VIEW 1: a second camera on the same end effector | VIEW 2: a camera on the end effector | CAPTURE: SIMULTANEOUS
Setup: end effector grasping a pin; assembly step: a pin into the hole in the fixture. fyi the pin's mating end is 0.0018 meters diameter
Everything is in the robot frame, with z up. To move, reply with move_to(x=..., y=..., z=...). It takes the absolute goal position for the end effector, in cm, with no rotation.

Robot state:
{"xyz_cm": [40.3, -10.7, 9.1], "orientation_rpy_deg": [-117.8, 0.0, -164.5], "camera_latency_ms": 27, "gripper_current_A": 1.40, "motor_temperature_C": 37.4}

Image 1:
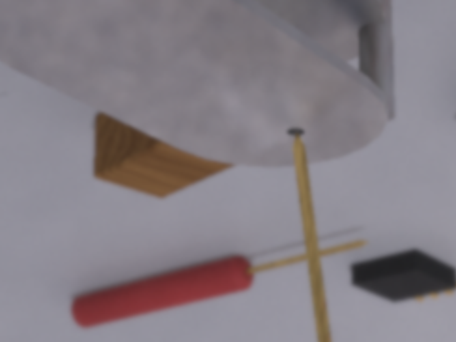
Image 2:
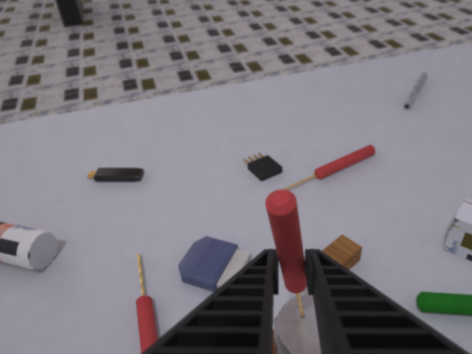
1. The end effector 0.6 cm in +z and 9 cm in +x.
move_to(x=49.3, y=-10.7, z=9.7)
